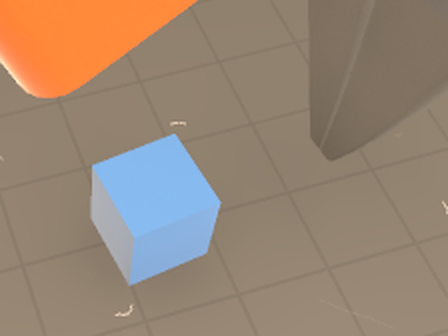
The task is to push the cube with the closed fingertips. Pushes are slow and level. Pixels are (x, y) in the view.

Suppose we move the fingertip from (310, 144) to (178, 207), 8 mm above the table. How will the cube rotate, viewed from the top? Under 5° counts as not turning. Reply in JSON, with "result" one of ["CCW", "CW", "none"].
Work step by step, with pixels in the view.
In the view, it goes mostly left.
The center of mass is at (151, 211). Projected to the push's height, it's at (150, 220).
The push's line passes through the center of mass.
Pushing left, through the center of mass, slides it with almost no turn.
Answer: {"result": "none"}
